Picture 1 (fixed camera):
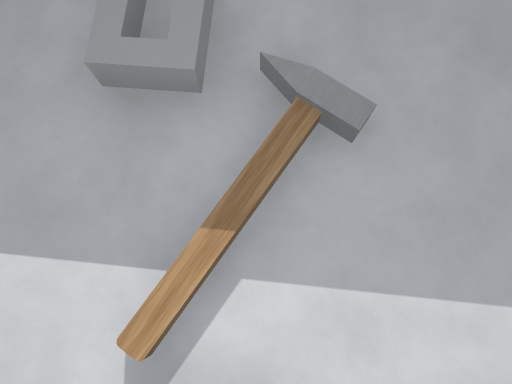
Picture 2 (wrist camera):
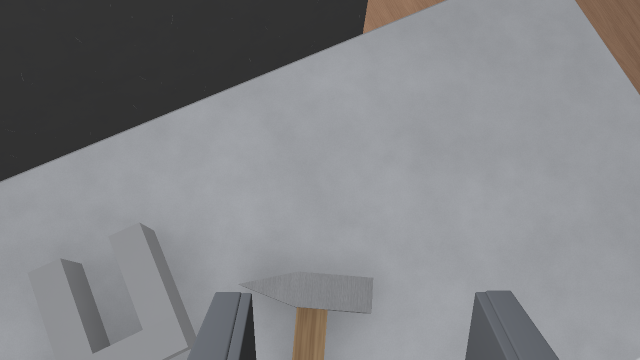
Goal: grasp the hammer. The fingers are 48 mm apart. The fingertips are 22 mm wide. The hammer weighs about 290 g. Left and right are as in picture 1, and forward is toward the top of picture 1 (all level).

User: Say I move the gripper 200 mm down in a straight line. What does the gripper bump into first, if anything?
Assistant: Nothing
